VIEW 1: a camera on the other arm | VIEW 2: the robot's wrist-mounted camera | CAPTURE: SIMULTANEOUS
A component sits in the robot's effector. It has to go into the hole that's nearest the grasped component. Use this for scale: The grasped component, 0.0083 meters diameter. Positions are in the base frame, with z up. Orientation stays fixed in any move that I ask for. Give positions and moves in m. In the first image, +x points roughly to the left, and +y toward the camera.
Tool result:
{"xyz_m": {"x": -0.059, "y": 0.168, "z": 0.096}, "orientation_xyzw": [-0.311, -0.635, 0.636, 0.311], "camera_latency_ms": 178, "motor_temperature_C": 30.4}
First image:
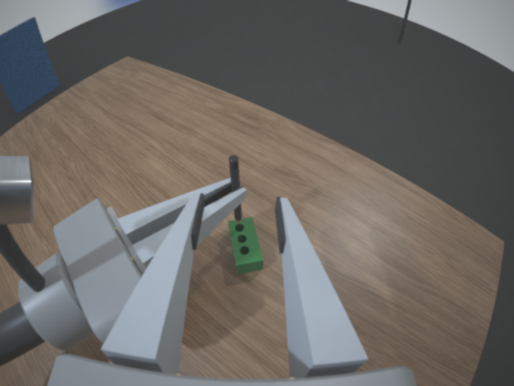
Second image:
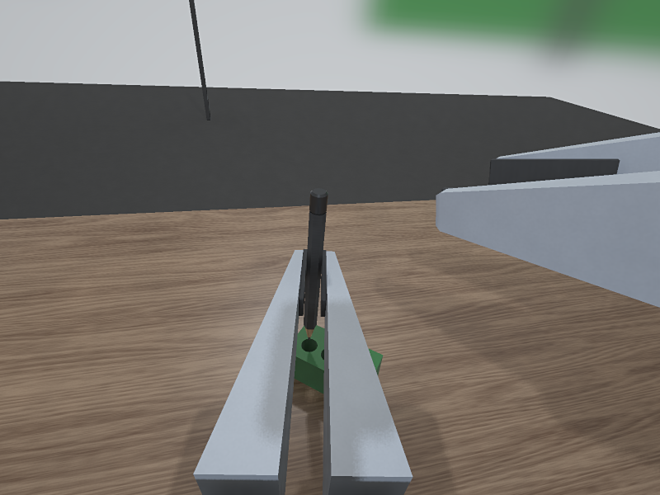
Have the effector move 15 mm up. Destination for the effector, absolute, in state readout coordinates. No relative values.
{"x": -0.059, "y": 0.168, "z": 0.111}
